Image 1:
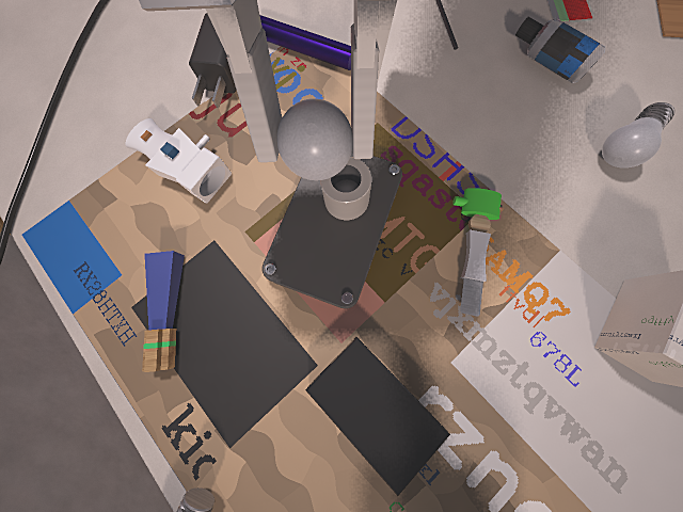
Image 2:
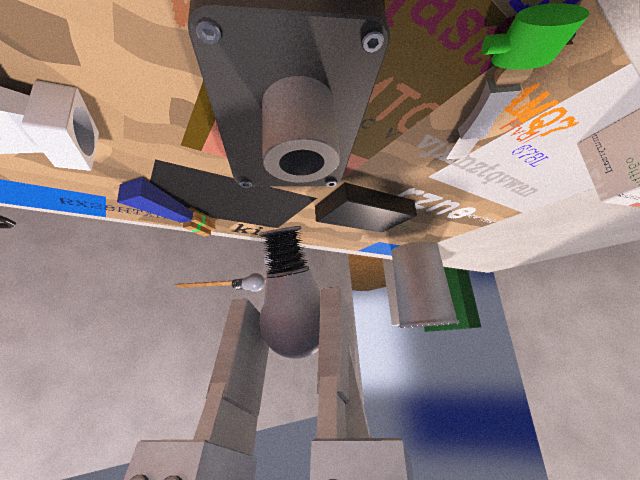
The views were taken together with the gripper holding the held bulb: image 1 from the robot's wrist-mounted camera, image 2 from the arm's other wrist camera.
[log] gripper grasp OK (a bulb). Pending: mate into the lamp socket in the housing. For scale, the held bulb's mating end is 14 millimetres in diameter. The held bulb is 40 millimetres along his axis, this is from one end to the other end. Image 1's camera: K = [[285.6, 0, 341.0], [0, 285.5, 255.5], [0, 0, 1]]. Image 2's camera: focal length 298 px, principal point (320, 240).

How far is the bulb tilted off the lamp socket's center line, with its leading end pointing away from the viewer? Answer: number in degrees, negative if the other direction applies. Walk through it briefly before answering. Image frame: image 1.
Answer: Leading end at (322, 161)
30 mm back along its center line: (315, 140)
If it were straight, that would be at (312, 107)
The difference has a component of 29.4 px toward the viewer
At about 2.85 px/mm, that's 29.4 / 2.85 = 10.3 mm
Its rear end leans asin(10.3 / 30) = 20° that way, so its leading end points away from the viewer
So: 20
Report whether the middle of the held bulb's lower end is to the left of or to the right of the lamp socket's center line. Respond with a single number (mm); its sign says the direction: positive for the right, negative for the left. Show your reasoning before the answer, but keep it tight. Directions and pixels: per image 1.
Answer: Leading end at (322, 161), lamp socket at (346, 178)
Gap along the axis ≈ 19.9 mm
Pushed straight in, it lands at (326, 185)
Its miss has a component of 20.1 px to the left
Scale that way ≈ 2.11 px/mm
Offset = 20.1 / 2.11 = 9.5 mm
So: -9.5
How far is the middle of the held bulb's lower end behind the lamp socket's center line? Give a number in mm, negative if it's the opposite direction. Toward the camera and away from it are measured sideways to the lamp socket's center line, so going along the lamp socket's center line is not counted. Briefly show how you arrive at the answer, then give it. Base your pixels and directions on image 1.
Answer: Image 1: leading end at (322, 161), lamp socket at (346, 178)
Image 2: leading end at (280, 229), lamp socket at (301, 163)
Let g be the gap along the axis, d the offset away from image 1's camera, and s the offset to the right in image 1
s ≈ -9.5 mm
In image 1 it looks 6.9 mm out along the axis: 0.48 g + 0.87 d + 0.06 s = 6.9
In image 2 it looks 19.7 mm out along the axis: 0.84 g - 0.51 d - 0.2 s = 19.7
Solving: g = 19.8 mm, d = -2.3 mm
So: -2.3
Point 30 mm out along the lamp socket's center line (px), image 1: (344, 138)
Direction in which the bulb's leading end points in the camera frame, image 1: [0.00, -0.11, 0.99]
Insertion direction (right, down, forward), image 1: [0.03, 0.24, 0.97]
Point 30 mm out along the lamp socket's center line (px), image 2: (307, 253)
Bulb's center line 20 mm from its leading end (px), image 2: (291, 292)
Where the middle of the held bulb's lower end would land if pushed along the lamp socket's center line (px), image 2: (278, 174)
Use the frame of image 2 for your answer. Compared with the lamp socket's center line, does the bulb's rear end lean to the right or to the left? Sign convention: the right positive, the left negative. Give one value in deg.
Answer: 8
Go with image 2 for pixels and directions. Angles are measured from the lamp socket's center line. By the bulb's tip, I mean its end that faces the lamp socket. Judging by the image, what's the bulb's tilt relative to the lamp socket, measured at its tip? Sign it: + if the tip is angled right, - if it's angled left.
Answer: -8°
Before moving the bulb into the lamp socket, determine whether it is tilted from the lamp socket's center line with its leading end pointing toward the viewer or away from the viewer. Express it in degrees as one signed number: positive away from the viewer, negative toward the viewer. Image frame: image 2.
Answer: -19
